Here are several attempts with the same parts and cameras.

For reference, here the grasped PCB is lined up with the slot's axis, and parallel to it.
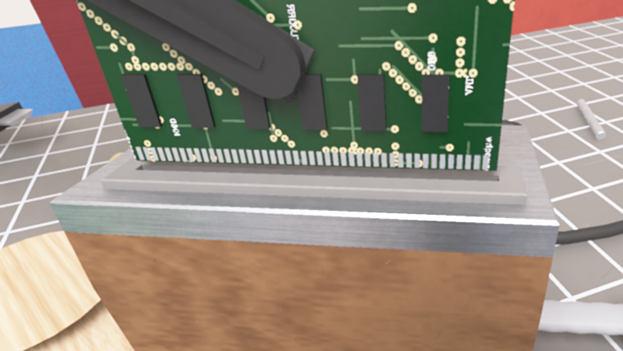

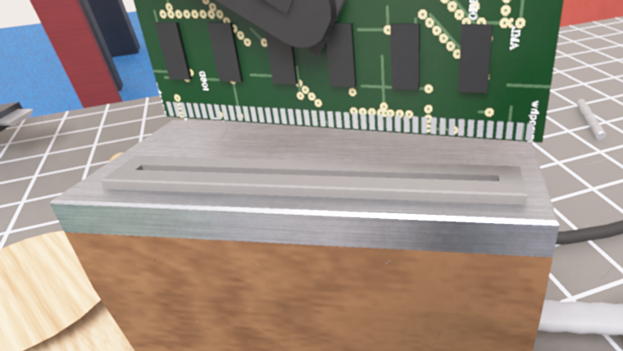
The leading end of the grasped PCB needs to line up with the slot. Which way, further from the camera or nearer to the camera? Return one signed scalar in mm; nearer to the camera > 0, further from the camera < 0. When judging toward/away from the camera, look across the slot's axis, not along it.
-3.8
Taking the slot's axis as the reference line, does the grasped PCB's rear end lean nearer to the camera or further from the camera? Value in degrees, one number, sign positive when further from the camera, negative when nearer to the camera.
+3
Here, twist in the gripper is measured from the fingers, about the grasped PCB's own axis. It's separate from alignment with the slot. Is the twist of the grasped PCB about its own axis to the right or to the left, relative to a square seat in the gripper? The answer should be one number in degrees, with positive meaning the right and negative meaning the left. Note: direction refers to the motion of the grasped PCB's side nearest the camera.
-5
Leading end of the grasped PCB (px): x=334, y=127
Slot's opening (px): x=308, y=172
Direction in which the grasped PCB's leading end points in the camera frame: [0.03, 0.87, 0.50]

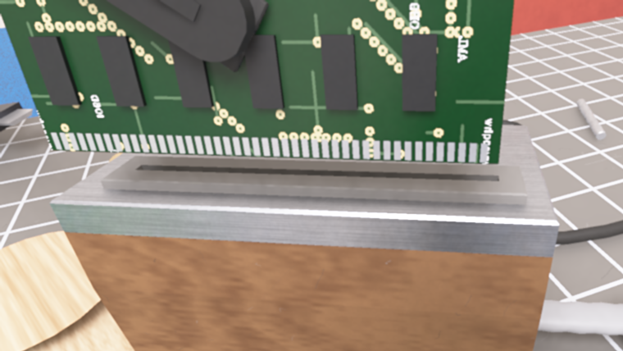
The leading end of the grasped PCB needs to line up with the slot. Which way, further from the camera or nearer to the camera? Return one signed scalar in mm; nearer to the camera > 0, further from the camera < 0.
-17.8
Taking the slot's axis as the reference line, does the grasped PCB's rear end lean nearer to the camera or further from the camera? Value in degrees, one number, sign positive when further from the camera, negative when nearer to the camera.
+5
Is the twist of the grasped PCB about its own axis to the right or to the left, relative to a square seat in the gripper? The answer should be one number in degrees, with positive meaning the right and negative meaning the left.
0
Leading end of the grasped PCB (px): x=261, y=156
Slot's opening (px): x=308, y=172
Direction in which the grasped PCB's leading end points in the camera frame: [0.02, 0.89, 0.46]

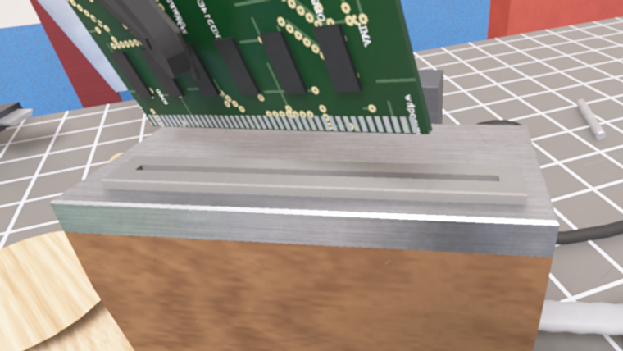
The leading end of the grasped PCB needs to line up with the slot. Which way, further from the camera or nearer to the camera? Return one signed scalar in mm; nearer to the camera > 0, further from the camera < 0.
+5.9
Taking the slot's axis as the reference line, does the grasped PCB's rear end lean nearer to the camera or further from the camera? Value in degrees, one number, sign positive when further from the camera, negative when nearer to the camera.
-3
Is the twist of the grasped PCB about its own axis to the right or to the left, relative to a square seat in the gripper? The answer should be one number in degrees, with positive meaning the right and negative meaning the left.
+23
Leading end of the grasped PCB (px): x=263, y=128
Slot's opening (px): x=308, y=172
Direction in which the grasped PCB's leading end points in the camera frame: [0.27, 0.74, 0.62]

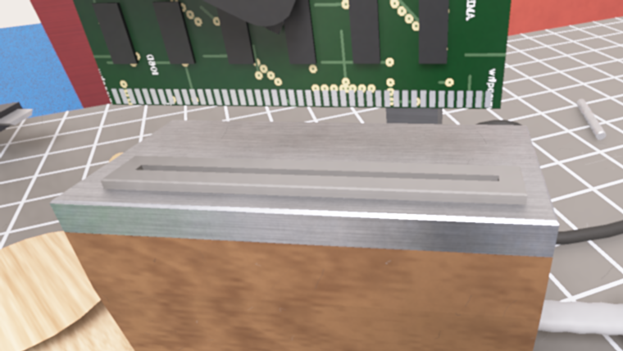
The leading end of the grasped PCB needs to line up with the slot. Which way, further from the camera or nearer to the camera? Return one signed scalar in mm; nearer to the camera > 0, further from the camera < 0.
0.0
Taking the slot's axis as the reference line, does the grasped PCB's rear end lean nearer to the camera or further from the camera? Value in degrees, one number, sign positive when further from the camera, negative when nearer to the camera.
0
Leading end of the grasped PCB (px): x=296, y=106
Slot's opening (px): x=308, y=172
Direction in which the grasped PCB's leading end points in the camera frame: [0.03, 0.84, 0.54]

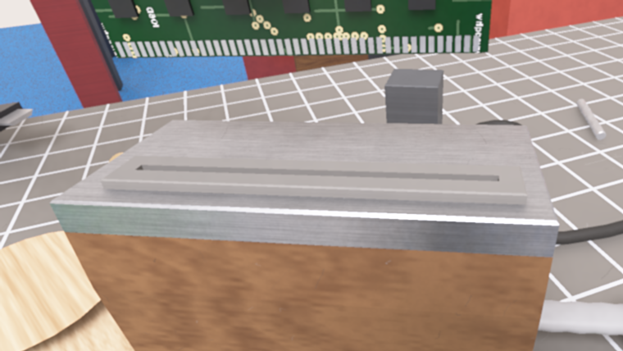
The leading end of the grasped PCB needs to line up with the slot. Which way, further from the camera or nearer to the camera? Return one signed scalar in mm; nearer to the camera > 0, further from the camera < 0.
+11.2
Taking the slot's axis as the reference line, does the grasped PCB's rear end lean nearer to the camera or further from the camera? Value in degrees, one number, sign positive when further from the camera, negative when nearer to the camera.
-7
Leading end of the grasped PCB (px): x=293, y=54
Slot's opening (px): x=308, y=172
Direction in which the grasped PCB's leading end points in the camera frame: [0.06, 0.76, 0.64]

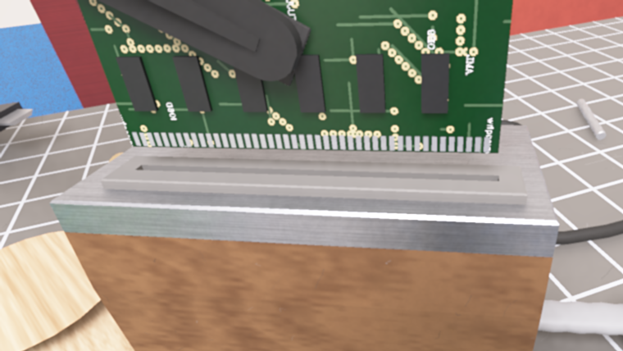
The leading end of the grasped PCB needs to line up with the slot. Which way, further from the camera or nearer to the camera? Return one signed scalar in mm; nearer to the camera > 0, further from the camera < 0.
+0.6
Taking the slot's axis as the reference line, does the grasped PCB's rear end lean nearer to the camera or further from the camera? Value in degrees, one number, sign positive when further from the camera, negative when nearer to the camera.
0
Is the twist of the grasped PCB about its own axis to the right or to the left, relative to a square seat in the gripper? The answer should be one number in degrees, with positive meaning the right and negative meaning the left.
0
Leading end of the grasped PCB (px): x=306, y=148
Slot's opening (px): x=308, y=172
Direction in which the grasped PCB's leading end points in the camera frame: [0.04, 0.84, 0.54]

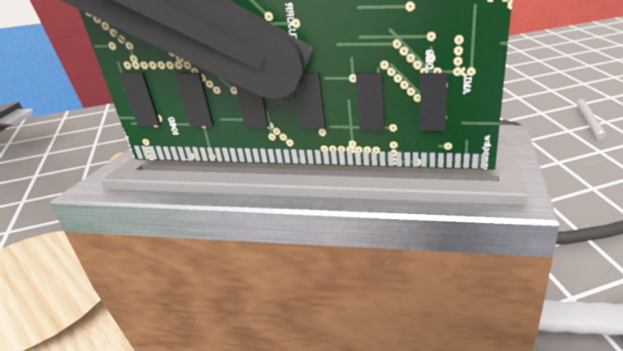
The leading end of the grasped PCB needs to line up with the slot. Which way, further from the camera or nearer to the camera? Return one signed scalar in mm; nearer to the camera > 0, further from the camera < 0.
+0.3
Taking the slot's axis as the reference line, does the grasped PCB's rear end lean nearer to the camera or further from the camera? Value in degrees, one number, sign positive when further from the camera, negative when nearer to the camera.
0
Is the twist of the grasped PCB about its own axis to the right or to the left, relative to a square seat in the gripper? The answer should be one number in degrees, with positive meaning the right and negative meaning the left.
-7
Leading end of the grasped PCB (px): x=306, y=163
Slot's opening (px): x=308, y=172
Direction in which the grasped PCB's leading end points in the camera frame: [0.03, 0.84, 0.54]
